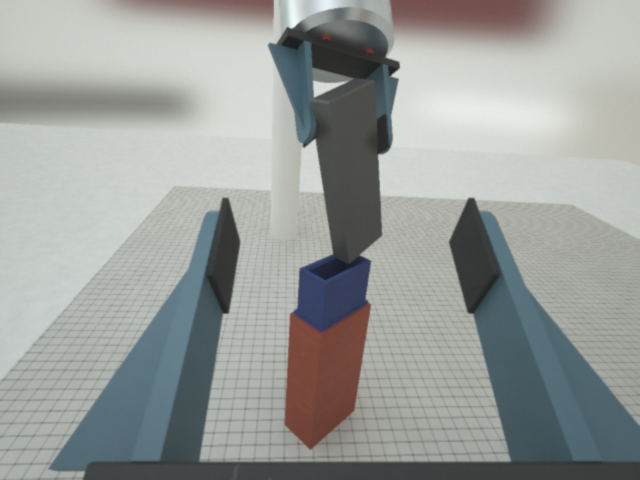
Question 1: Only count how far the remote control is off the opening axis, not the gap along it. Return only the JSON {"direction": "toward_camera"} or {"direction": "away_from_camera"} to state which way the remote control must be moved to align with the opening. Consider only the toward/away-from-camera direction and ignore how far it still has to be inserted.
{"direction": "toward_camera"}

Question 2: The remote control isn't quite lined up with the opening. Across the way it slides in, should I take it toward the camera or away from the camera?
toward

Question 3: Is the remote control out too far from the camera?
Yes

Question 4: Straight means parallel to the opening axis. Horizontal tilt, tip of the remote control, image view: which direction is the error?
Right

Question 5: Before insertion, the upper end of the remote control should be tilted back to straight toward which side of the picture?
Right

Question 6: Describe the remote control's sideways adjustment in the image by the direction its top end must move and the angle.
Right, 10.5°

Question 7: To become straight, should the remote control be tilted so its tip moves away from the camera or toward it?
It should be tilted so its tip moves toward the camera.

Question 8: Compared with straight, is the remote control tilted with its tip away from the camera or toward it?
It's tilted with its tip away from the camera.

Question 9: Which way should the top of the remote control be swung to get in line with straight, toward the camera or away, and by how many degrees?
Away from the camera, 13.5°

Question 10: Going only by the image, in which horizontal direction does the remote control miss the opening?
Rightward

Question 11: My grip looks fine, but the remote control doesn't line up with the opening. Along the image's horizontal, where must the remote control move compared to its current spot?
To the left of it.

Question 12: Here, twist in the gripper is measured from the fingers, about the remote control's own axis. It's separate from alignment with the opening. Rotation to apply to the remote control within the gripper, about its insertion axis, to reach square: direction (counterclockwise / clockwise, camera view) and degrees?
clockwise, 21.0°
